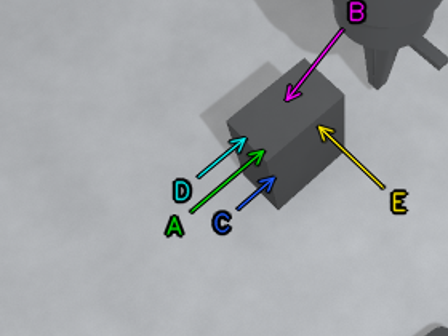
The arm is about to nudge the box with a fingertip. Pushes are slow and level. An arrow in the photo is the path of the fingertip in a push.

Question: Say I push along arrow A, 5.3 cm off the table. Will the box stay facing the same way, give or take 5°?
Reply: Yes.
